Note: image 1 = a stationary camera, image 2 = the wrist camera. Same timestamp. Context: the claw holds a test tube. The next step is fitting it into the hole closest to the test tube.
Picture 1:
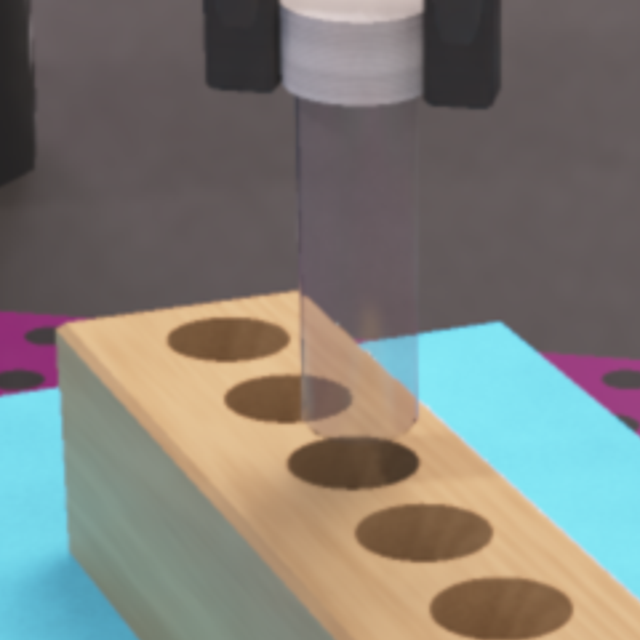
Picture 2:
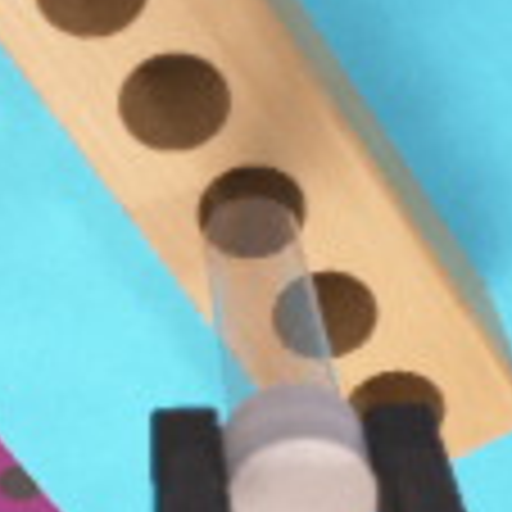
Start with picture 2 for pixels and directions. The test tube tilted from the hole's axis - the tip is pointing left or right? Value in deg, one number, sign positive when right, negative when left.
0
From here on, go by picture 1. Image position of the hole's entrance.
[353, 462]
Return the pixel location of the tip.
[360, 423]
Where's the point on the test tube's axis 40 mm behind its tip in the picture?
[356, 78]
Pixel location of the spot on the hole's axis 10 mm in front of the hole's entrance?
[352, 380]
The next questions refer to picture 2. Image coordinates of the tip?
[250, 234]
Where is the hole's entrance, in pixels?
[252, 212]
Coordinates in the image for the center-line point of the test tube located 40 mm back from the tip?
[290, 443]
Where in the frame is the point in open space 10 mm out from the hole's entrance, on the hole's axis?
[260, 255]
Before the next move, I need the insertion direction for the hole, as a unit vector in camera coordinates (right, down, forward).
[-0.01, -0.37, 0.93]
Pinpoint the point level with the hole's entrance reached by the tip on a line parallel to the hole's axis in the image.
[246, 215]
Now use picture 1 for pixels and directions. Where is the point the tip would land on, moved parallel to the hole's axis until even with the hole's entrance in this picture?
[360, 461]
